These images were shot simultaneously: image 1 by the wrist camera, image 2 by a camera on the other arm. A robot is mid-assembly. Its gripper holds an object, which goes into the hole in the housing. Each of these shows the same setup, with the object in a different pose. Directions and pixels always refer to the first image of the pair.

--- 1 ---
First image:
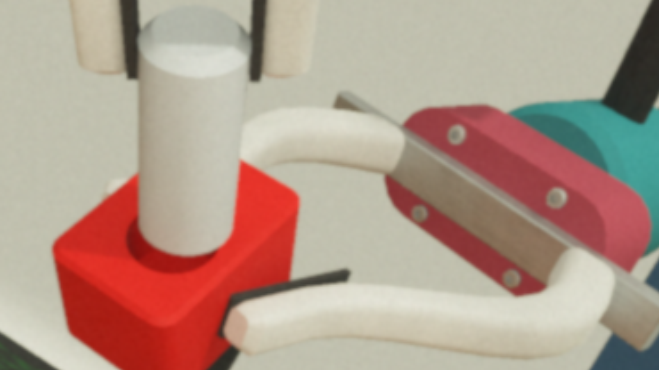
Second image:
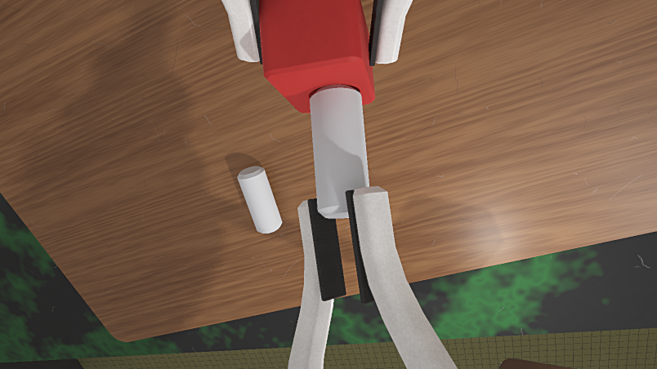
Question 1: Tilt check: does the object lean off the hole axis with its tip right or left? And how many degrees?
3 degrees left
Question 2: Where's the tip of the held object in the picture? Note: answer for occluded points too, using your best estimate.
[185, 229]
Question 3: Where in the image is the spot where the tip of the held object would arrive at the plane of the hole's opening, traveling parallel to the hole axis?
[185, 231]

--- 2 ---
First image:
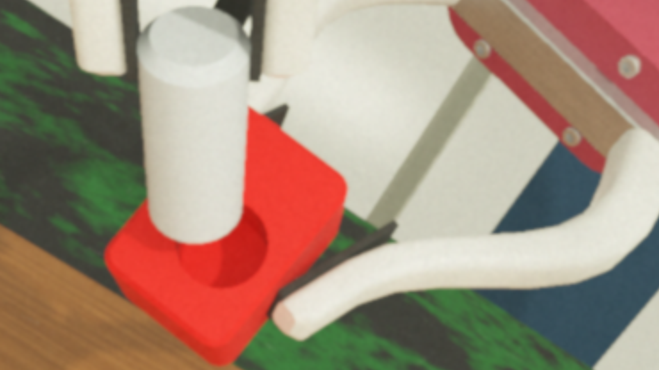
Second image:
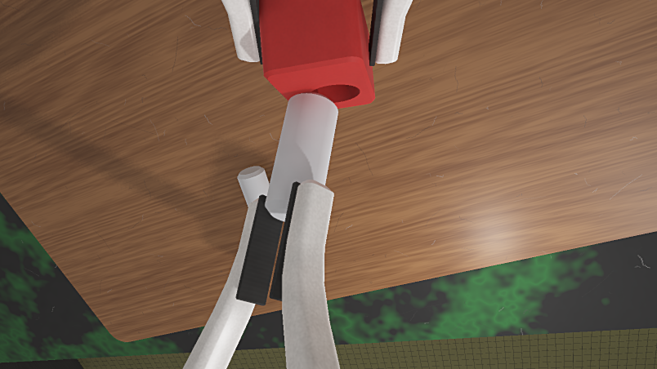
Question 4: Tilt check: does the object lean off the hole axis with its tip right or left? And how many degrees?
7 degrees left
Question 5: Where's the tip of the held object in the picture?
[195, 212]
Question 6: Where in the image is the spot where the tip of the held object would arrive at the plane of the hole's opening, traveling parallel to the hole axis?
[196, 217]

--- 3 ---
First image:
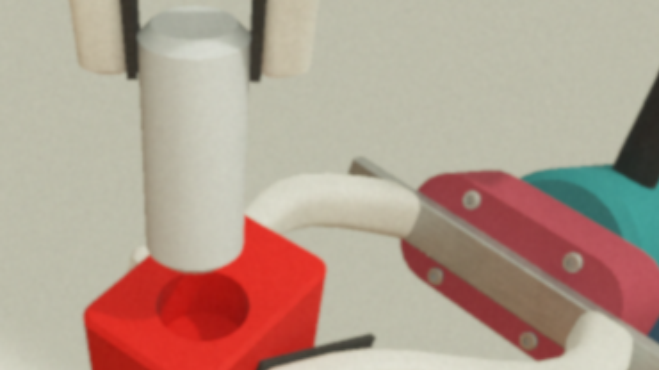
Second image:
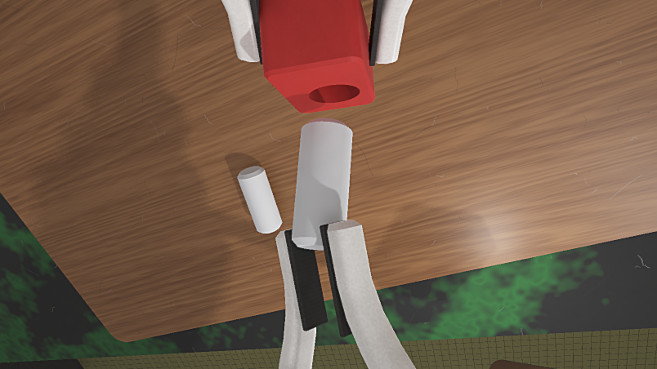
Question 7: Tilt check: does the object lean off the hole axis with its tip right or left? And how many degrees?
0 degrees
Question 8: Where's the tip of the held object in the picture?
[194, 252]
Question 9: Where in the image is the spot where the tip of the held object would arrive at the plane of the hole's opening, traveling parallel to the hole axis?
[194, 293]

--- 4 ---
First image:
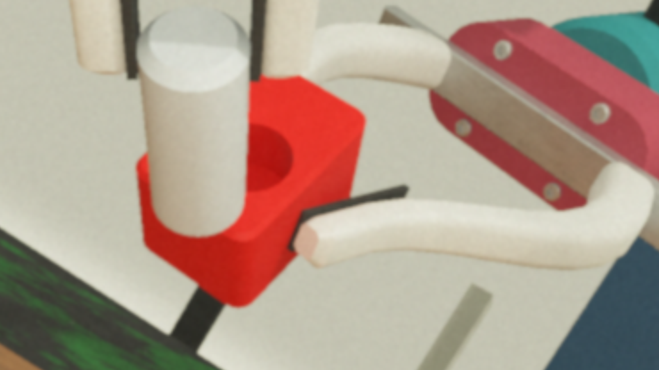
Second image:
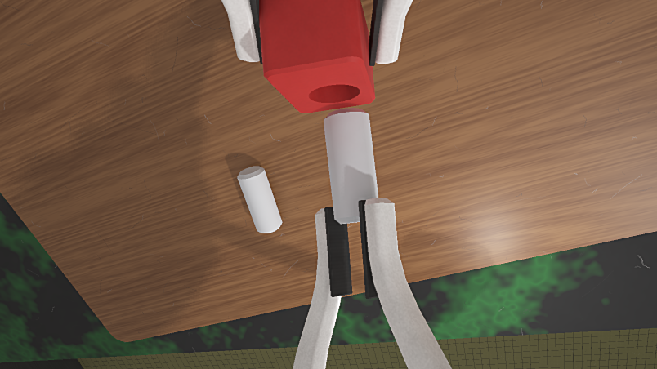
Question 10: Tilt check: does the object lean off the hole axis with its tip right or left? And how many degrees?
0 degrees
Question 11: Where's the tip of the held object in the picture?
[198, 204]
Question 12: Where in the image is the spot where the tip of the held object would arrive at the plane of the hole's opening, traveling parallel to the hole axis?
[198, 210]

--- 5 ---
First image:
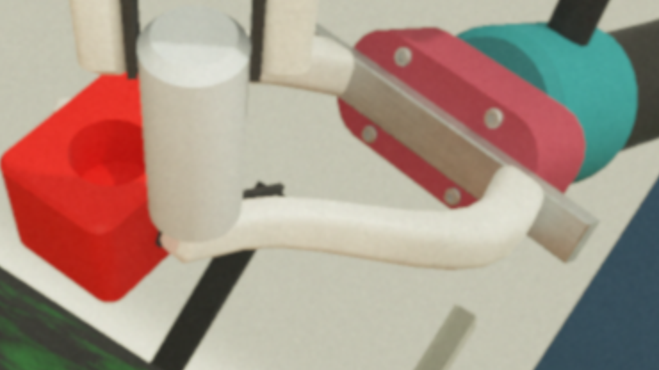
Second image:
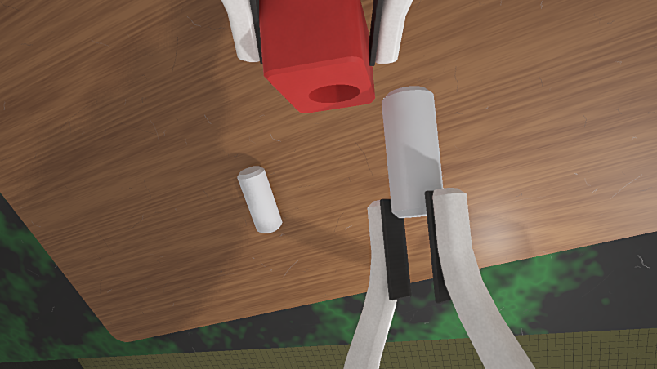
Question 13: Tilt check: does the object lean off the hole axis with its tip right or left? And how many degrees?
0 degrees
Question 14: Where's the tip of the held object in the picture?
[195, 212]
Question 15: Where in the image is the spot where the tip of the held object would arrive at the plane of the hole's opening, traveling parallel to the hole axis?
[195, 221]
